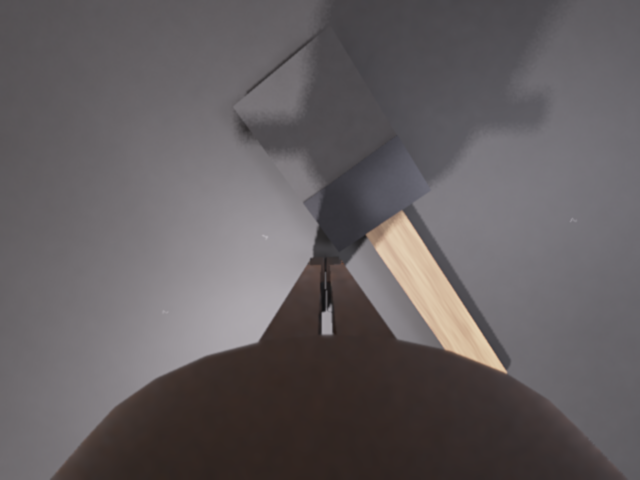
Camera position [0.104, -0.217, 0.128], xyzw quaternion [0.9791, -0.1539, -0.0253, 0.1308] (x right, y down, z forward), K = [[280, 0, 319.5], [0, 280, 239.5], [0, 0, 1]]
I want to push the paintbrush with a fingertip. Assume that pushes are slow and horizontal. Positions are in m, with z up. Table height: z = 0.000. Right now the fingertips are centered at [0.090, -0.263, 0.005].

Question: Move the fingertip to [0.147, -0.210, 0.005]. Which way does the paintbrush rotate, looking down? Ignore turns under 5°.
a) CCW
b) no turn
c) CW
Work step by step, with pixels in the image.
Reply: The push goes from [325, 269] to [419, 112].
In the image, it goes mostly up.
The center of mass is at [383, 224].
The push's line passes left of the center of mass.
Pushing up, left of the center of mass, turns it clockwise.
Answer: c
